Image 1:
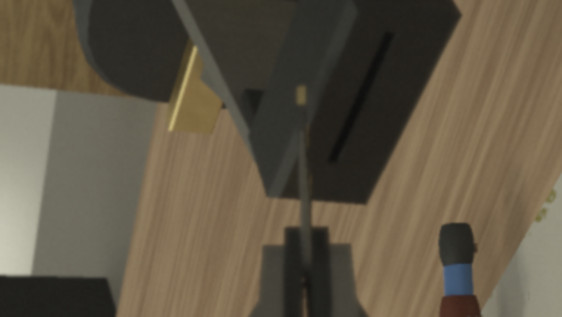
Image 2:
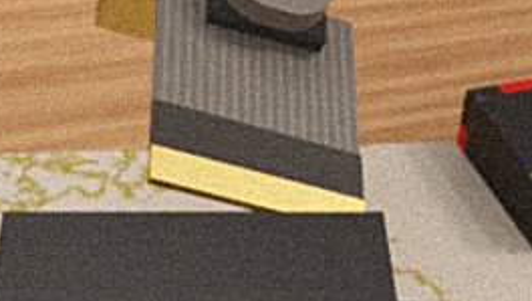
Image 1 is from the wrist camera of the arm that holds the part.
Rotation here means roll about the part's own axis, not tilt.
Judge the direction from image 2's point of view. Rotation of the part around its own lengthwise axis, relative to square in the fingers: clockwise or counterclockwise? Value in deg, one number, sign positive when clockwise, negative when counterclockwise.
2
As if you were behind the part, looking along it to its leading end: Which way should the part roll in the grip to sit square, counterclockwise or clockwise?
clockwise
